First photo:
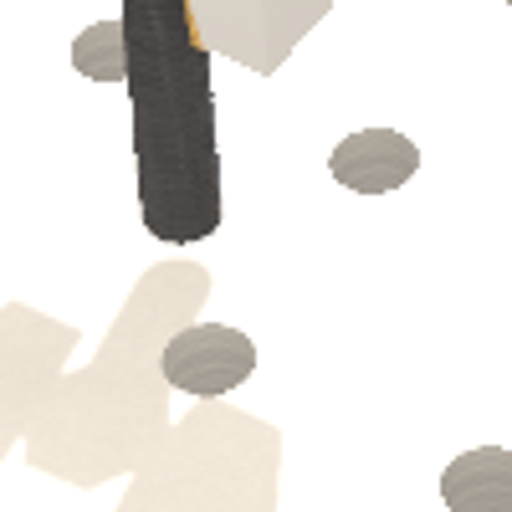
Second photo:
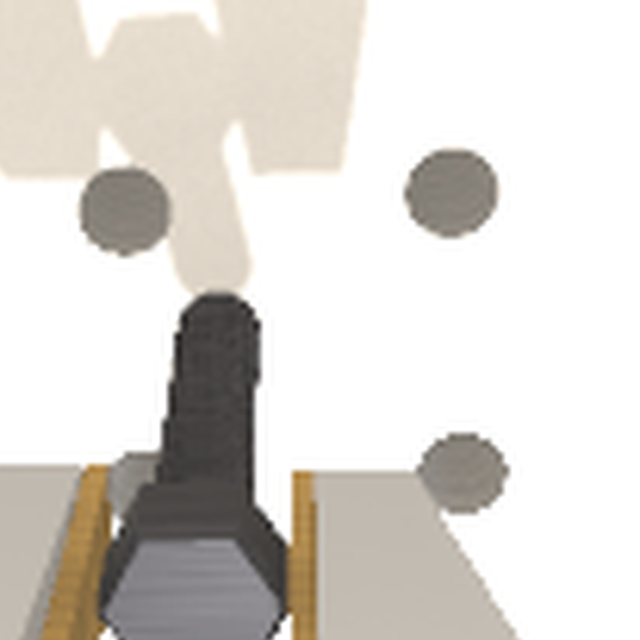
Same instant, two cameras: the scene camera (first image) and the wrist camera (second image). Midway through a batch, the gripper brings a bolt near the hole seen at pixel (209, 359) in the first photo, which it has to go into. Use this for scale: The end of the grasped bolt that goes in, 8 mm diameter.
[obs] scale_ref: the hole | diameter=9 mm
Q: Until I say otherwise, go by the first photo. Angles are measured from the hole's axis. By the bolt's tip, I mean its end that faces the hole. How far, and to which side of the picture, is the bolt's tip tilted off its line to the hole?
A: 2° to the left
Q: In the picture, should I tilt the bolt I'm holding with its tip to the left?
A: No
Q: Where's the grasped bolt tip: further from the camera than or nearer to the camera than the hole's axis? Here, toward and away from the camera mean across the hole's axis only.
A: Further
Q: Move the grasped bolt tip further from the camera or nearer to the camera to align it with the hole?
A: Nearer
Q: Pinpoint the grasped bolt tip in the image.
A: [182, 216]
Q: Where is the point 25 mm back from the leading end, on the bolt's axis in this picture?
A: [165, 32]
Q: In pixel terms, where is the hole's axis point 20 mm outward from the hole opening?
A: [188, 218]
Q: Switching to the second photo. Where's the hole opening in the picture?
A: [124, 211]
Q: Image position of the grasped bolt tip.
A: [219, 328]
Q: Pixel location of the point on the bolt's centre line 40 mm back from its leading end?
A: [194, 589]
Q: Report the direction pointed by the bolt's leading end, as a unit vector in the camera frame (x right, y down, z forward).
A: [0.05, -0.27, 0.96]
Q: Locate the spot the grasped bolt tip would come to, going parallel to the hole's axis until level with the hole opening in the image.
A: [220, 298]
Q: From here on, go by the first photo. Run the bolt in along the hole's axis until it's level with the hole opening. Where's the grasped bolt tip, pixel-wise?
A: [189, 262]
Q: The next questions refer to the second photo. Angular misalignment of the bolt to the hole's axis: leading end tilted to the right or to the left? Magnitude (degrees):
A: Right, 1°
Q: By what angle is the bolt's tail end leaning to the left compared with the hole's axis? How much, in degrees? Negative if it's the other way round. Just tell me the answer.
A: +1
